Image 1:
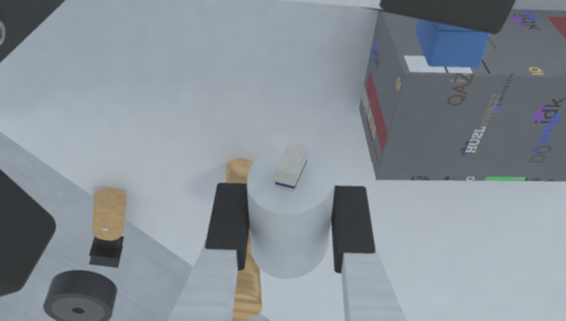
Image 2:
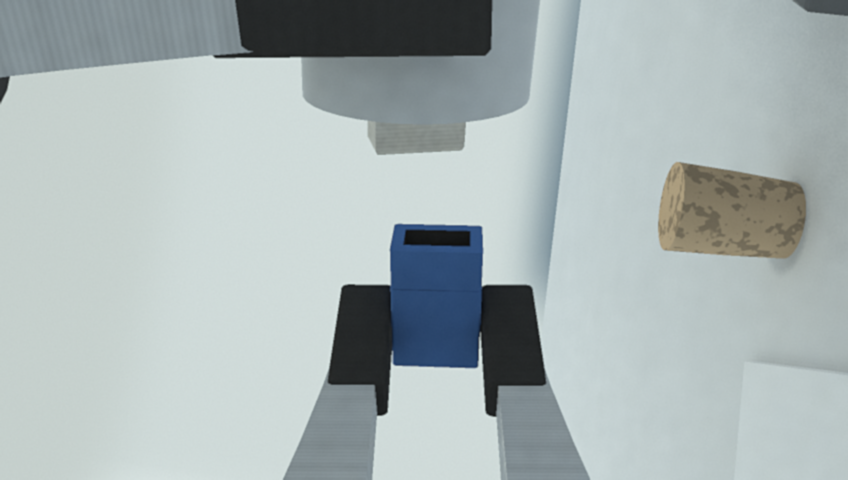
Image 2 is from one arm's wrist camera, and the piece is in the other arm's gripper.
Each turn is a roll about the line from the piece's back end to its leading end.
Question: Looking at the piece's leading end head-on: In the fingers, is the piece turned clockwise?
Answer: yes

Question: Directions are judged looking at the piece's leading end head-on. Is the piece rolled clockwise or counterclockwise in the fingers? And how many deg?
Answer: clockwise, 17 degrees

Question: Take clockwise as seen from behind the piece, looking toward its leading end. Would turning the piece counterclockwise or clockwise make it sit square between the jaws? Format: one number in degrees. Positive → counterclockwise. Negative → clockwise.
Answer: -17

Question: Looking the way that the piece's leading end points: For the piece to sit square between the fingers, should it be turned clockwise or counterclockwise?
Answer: clockwise
